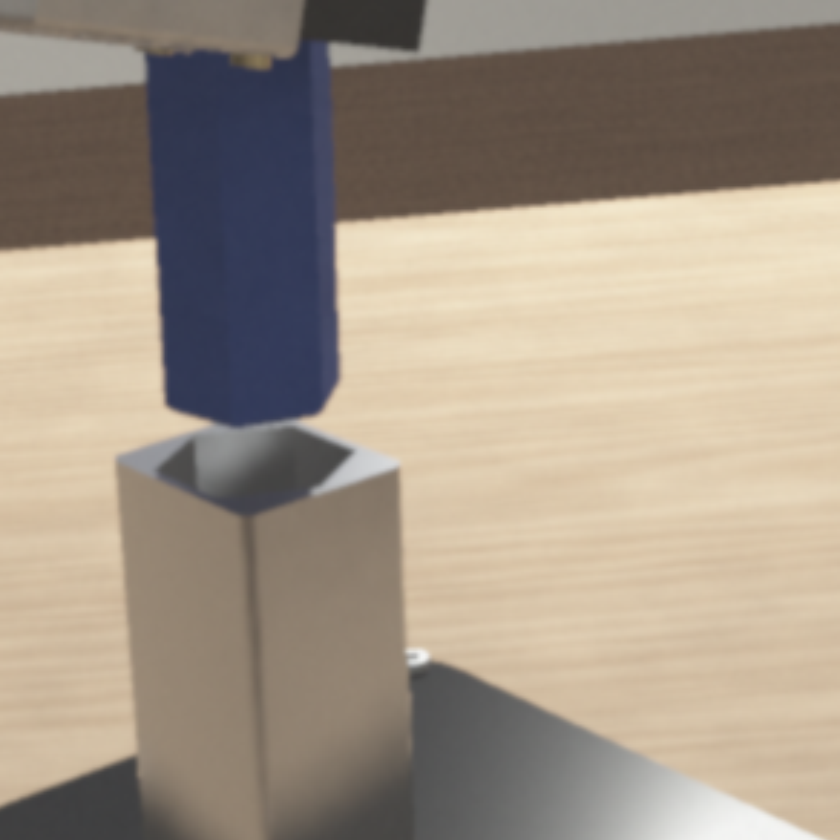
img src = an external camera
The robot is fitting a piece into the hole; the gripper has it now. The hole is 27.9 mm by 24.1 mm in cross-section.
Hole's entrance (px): [255, 460]
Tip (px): [253, 400]
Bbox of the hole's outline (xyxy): [158, 426, 352, 496]
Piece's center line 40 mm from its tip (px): [240, 116]
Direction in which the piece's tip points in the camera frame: [0.08, 0.94, 0.34]
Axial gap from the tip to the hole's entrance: 7.1 mm
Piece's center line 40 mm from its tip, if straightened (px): [236, 117]
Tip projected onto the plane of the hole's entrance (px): [256, 448]

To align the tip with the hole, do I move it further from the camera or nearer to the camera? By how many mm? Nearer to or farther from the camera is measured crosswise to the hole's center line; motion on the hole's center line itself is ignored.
Nearer, 4.4 mm

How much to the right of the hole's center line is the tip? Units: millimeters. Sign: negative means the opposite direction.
0.3

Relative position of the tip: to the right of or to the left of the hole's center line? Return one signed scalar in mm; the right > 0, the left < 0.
0.3

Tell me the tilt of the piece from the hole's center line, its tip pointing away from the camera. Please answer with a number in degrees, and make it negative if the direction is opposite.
-1

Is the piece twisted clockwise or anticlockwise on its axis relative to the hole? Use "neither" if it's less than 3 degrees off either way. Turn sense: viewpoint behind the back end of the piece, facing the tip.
Anticlockwise

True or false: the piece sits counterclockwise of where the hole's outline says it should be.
True.
